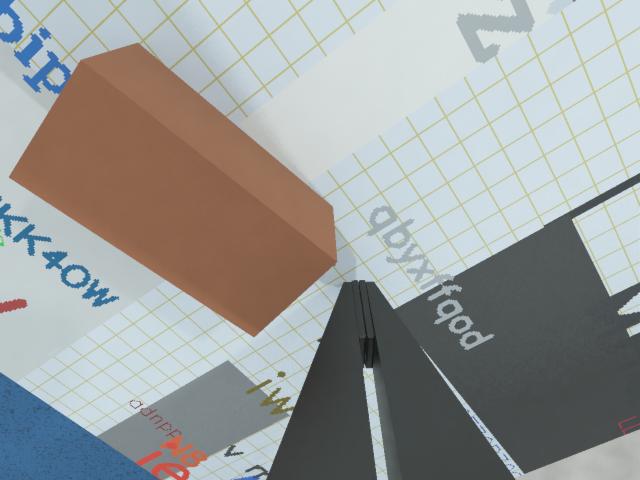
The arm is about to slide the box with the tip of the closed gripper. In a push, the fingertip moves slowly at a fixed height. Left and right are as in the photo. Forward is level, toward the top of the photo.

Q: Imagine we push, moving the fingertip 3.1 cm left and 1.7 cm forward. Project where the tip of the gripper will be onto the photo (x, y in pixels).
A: (255, 248)

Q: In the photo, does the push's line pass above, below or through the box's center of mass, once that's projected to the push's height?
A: Below it

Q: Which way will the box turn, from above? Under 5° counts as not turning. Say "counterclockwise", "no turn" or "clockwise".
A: clockwise

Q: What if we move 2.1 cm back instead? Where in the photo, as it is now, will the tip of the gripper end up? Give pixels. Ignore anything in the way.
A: (355, 344)

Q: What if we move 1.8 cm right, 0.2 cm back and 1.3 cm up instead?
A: (422, 325)
